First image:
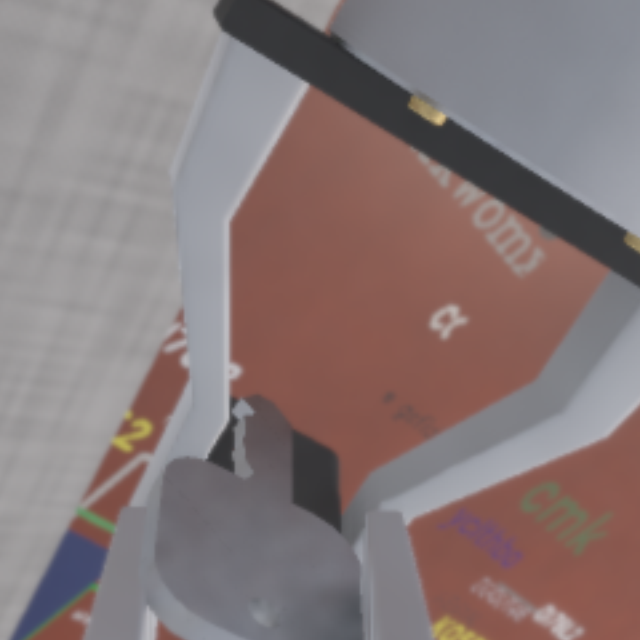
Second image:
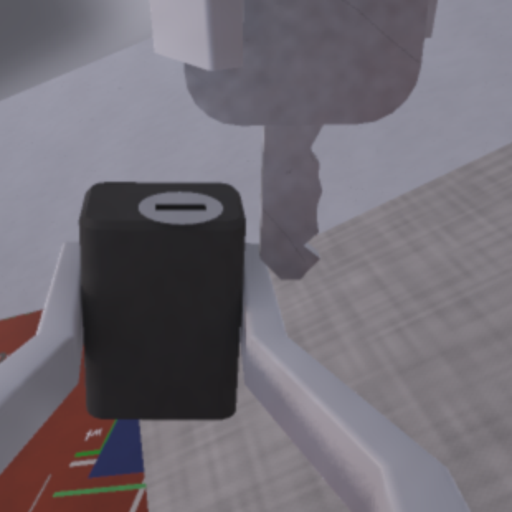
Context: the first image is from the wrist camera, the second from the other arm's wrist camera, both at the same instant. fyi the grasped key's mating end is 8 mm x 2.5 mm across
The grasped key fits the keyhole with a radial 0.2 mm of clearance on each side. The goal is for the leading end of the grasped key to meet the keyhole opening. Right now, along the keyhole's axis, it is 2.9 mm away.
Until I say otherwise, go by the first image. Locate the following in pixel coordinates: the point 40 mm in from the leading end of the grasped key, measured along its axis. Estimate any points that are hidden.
[256, 609]

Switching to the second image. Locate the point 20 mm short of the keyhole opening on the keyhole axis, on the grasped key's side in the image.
[182, 87]

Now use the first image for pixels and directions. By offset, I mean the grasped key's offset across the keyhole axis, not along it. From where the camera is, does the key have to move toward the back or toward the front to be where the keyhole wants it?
back

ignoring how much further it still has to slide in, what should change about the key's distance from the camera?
make it farther

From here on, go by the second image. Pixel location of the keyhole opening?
[180, 207]

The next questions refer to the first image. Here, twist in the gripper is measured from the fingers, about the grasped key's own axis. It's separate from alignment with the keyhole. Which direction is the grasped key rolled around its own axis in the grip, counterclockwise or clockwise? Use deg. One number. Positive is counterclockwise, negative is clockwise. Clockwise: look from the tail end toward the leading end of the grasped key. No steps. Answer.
-31.5

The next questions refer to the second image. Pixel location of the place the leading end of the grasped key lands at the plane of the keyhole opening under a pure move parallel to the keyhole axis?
[287, 295]

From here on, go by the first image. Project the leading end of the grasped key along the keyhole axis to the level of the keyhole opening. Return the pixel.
[261, 393]

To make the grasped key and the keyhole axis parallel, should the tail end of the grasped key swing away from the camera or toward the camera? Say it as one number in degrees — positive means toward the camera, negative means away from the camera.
1.1

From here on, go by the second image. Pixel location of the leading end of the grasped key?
[289, 275]

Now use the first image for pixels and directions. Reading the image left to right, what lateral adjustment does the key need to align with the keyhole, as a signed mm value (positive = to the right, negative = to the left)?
-2.0 mm

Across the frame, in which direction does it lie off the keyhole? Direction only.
right

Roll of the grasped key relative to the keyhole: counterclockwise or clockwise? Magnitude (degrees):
Clockwise, 1.2°

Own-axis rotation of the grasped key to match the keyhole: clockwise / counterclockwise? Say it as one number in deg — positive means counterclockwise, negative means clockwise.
1.2

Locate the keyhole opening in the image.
[234, 584]

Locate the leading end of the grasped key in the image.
[260, 404]

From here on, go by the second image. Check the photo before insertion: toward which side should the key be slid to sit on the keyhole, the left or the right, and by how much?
The left, 16.2 mm

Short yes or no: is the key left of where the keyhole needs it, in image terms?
No
